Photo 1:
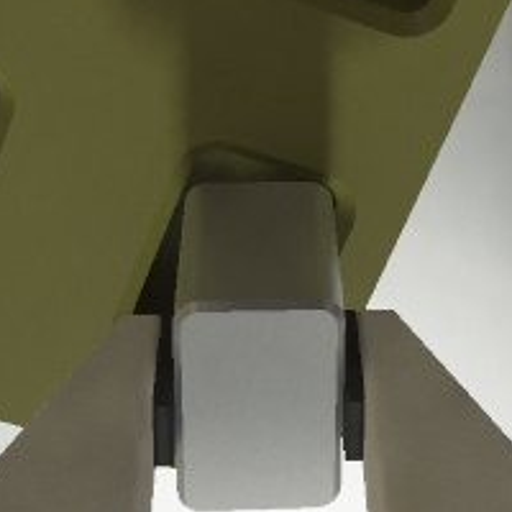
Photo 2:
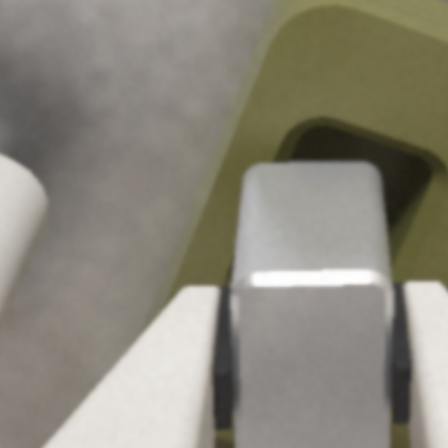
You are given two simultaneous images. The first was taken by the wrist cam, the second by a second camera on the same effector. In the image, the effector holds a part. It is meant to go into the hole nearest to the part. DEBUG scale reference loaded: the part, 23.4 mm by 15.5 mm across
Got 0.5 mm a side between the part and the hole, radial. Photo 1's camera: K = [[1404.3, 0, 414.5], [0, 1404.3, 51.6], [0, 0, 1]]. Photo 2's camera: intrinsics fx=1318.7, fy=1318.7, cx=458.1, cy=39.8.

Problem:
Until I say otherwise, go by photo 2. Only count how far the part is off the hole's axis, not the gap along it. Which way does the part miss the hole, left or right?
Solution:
left

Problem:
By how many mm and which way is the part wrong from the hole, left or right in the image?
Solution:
2.8 mm left

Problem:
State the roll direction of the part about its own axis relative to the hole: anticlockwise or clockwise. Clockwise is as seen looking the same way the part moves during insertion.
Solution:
Anticlockwise

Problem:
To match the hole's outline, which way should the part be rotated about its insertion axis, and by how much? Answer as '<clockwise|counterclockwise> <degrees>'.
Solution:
clockwise 21.0

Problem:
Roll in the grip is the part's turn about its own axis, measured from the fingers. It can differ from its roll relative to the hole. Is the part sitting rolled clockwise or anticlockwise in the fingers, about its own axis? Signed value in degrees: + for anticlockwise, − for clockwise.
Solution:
0.0

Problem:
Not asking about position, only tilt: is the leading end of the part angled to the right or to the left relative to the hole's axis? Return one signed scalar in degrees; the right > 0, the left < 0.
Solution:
0.0

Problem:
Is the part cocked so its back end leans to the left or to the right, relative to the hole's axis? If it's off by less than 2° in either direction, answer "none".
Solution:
none

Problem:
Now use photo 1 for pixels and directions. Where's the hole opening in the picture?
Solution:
(233, 268)

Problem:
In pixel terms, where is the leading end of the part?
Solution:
(259, 275)

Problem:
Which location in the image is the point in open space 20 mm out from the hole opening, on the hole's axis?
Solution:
(230, 375)

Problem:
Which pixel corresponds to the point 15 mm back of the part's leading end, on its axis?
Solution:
(259, 354)

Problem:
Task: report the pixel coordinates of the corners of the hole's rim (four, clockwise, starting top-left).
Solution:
(200, 150), (346, 198), (264, 378), (124, 337)

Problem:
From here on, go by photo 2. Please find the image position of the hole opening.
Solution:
(336, 236)

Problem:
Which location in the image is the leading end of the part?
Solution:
(312, 250)

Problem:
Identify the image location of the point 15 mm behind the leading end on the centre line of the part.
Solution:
(312, 324)

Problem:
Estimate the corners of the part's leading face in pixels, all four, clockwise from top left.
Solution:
(248, 166), (375, 164), (372, 329), (252, 332)

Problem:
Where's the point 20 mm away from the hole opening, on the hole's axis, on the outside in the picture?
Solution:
(339, 335)

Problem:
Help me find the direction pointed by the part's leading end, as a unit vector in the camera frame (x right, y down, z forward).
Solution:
[-0.10, -0.37, 0.92]

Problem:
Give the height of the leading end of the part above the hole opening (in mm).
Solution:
2.3

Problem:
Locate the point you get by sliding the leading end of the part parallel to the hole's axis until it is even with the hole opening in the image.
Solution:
(312, 240)

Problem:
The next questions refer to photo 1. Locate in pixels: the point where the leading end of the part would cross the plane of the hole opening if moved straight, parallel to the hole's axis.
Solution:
(259, 265)
